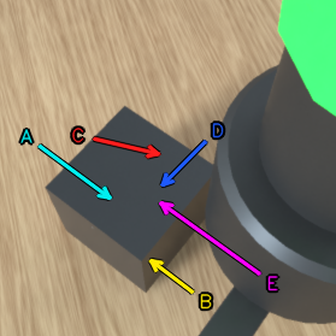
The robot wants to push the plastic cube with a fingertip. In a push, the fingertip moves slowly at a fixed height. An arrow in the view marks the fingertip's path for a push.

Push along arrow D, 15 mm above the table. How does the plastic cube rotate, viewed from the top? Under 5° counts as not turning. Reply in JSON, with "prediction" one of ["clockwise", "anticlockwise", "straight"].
{"prediction": "straight"}
